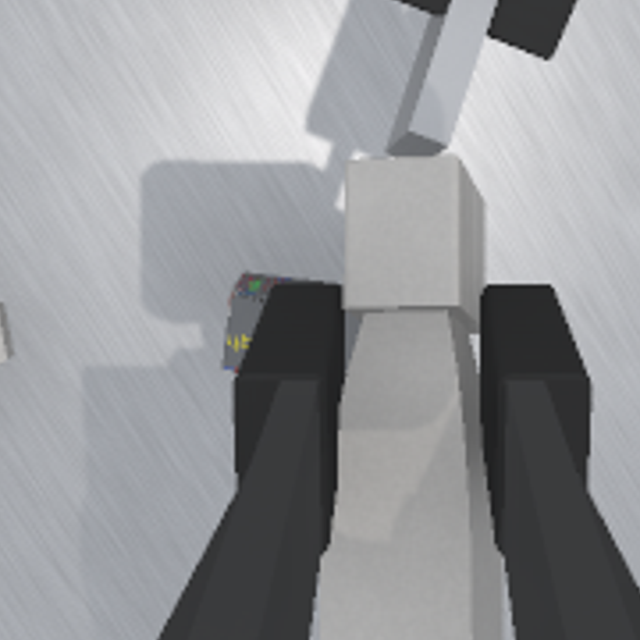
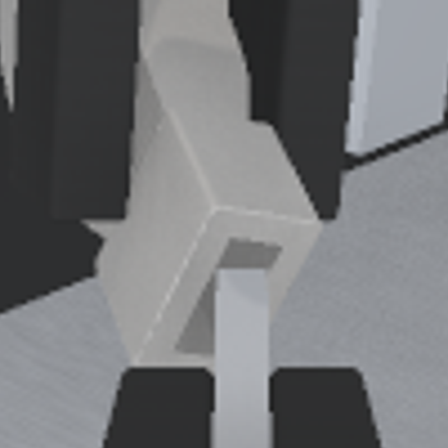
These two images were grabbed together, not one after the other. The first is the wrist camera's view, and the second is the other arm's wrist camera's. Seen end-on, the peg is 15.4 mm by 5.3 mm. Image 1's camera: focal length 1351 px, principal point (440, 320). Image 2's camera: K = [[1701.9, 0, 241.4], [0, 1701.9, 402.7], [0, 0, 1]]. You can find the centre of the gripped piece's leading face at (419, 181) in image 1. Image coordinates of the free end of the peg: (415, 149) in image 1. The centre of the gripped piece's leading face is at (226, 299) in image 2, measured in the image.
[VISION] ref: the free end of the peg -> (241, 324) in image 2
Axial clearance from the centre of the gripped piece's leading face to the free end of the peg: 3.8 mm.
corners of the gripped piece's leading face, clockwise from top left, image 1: (343, 159), (458, 153), (486, 201), (384, 205)
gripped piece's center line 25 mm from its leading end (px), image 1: (418, 378)
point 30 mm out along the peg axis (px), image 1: (341, 373)
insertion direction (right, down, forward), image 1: [0.30, -0.94, 0.13]
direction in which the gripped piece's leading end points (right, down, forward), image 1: [0.00, -0.99, 0.15]
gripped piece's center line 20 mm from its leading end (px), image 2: (177, 188)
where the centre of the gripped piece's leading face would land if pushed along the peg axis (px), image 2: (226, 321)
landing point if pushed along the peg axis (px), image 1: (428, 153)
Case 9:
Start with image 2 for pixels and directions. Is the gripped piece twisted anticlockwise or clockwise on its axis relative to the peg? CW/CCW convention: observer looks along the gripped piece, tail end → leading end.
anticlockwise
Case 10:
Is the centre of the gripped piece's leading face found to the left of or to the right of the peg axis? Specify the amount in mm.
1.6 mm left
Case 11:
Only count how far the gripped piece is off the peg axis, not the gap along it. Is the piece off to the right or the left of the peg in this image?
The left
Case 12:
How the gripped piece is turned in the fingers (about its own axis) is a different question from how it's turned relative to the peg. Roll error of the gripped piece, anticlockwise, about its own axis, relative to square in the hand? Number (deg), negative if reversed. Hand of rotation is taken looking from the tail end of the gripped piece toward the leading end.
11
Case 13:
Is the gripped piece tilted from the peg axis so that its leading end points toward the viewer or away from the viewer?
away
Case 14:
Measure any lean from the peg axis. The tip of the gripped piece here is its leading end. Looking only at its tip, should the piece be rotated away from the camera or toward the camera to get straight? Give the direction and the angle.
Toward the camera, 5°
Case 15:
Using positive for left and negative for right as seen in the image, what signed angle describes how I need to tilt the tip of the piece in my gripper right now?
17°
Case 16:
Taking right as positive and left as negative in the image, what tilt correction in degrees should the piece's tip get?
-17°
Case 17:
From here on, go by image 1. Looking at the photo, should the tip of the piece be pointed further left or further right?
It should be pointed further right.
